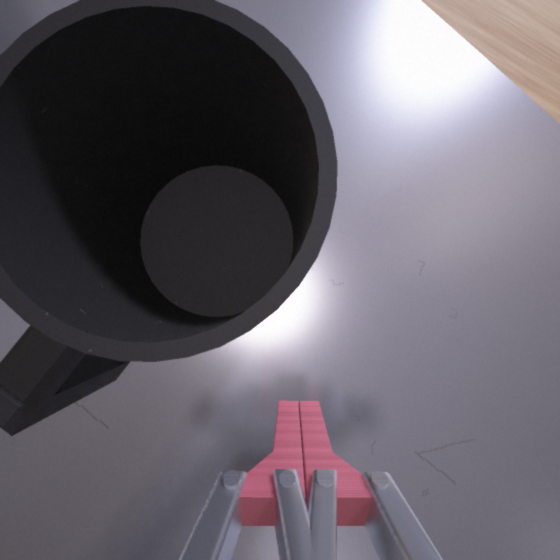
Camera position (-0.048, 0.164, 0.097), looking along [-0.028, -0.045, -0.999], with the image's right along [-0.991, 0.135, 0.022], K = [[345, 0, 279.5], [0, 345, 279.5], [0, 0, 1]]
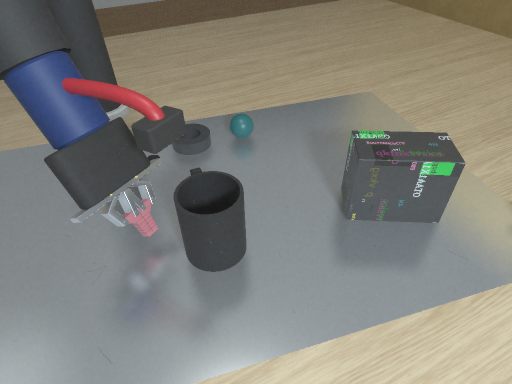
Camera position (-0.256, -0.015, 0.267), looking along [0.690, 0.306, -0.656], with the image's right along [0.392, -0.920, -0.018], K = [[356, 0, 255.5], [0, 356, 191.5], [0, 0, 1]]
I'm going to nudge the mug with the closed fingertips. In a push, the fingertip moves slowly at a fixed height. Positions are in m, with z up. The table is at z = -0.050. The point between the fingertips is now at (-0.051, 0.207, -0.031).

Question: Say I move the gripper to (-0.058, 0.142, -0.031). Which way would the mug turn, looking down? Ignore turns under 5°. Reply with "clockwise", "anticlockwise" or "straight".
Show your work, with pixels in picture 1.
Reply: The push goes from (297, 414) to (290, 235).
In picture 1, it goes mostly up.
The center of mass is at (189, 239). Projected to the push's height, it's at (200, 247).
The push's line passes right of the center of mass.
Pushing up, right of the center of mass, turns it counterclockwise.
Answer: anticlockwise
